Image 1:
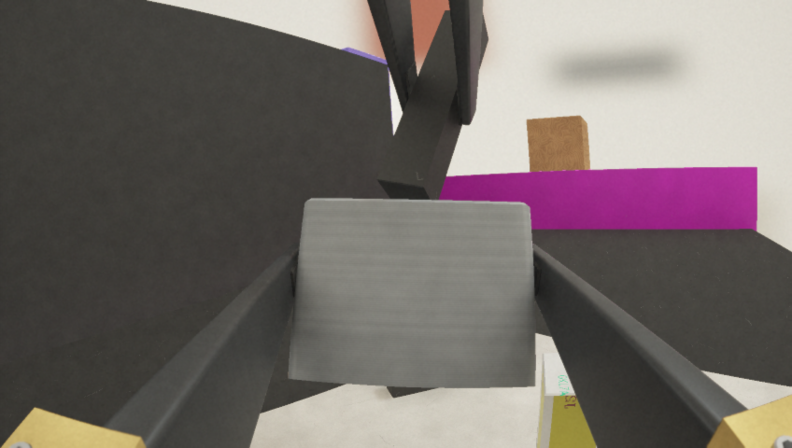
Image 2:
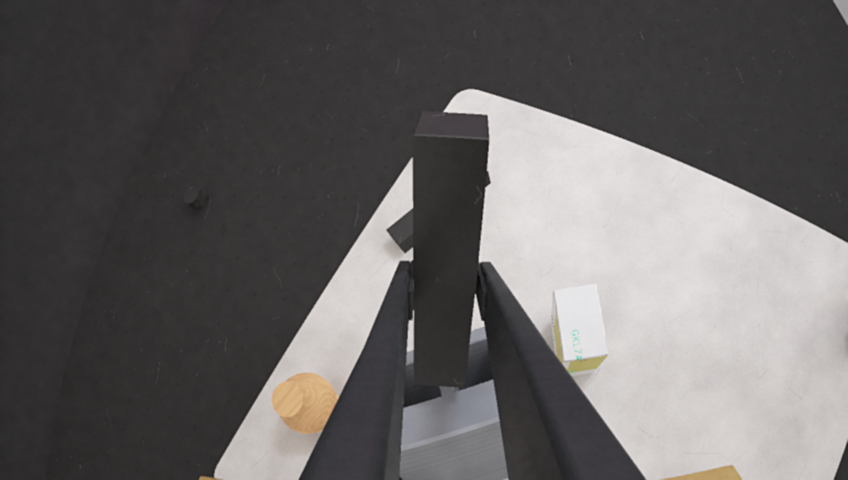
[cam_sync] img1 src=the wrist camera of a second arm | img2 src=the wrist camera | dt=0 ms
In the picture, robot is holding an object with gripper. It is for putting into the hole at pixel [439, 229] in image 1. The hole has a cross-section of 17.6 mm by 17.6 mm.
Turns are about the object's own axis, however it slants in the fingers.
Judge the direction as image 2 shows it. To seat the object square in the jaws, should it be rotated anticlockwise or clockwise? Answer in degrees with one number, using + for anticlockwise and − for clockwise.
5
